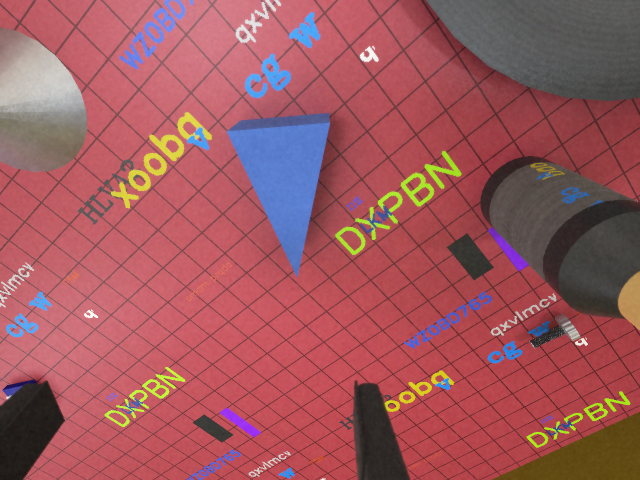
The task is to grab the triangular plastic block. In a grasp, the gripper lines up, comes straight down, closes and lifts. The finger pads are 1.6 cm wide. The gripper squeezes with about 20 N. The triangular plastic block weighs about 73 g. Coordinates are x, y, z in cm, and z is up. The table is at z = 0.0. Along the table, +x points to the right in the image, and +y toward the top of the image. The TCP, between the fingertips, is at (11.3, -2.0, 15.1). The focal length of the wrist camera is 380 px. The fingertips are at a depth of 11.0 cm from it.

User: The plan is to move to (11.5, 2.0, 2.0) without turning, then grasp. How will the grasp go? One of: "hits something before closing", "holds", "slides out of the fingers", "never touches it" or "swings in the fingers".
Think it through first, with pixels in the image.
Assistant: Open fingertips: (188, 155) and (343, 154)
Their height above the table: 2.0 cm
Way in: clear.
The fingers overlap it by 1.5 cm from their tips.
Width at the pads: 4.7 cm
Once gripped, the pads press on it about 15° from head-on.
Weight: about 73 g
Center of mass: (288, 174), 1.2 cm horizontally from the middle of where it's gripped
The pads can hold that.
Answer: holds

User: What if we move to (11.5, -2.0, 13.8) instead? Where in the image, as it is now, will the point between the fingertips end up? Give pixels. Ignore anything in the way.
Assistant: (223, 366)
